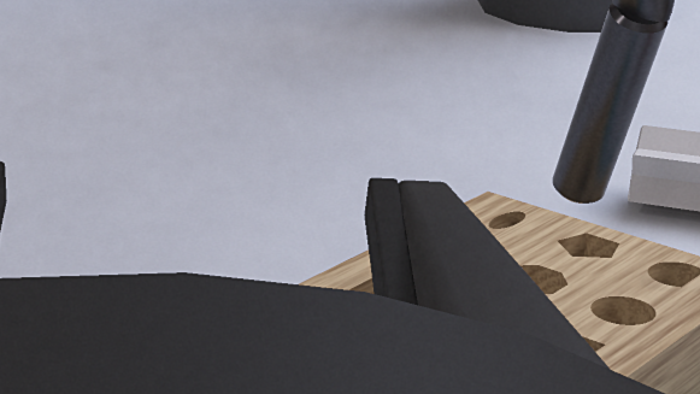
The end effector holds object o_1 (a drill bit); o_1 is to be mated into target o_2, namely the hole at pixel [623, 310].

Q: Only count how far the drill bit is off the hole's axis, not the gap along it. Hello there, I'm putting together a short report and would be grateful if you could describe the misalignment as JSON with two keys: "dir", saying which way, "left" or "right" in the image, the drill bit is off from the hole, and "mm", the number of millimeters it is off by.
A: {"dir": "left", "mm": 10.0}

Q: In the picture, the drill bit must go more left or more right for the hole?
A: More right

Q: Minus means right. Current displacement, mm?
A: 10.0 mm

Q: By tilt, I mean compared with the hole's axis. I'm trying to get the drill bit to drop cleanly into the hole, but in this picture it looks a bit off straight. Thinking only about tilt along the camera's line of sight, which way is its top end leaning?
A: Toward the camera

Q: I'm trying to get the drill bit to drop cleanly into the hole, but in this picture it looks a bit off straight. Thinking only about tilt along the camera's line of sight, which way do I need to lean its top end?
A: Away from the camera

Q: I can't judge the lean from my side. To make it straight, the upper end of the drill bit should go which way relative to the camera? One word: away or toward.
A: away

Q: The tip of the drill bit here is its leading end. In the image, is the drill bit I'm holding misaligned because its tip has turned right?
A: No

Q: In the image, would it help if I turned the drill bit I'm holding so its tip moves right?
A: Yes

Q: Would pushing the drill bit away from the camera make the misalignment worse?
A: Yes

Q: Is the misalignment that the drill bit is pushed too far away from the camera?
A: Yes
